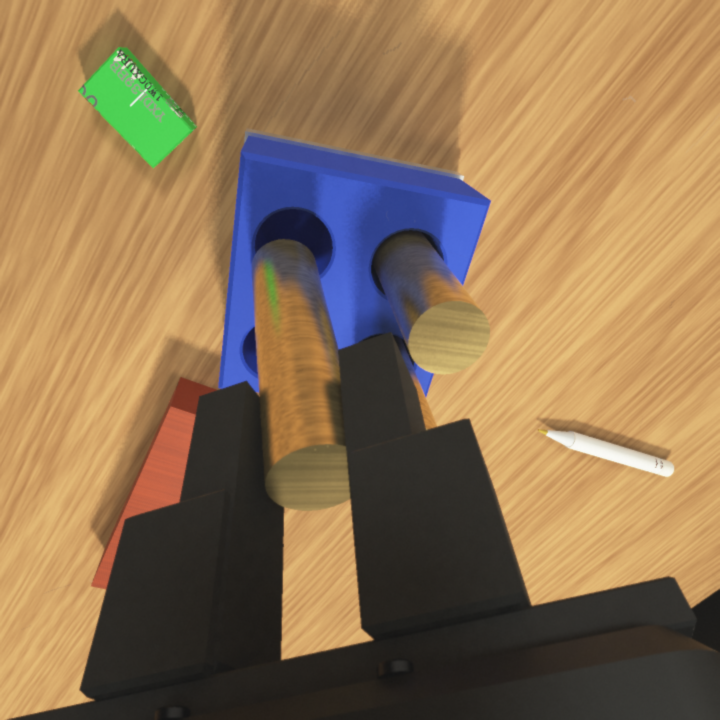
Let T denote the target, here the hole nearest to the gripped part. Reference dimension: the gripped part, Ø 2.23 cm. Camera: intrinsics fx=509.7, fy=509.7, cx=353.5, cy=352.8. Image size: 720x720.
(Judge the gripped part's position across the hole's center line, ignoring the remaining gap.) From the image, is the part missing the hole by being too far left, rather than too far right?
Yes

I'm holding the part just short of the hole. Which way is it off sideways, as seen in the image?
Left.

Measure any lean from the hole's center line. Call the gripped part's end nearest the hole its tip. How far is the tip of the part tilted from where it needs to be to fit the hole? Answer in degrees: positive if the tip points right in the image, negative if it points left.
-5°

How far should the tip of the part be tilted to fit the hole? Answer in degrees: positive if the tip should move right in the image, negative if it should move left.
+5°

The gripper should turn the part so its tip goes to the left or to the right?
So the tip goes to the right.

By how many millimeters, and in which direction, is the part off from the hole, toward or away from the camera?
6.4 mm away from the camera

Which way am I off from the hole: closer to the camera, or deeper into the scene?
Deeper into the scene.

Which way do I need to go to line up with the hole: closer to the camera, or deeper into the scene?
Closer to the camera.

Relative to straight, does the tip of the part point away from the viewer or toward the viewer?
toward

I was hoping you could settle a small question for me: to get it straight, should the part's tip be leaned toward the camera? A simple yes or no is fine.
No
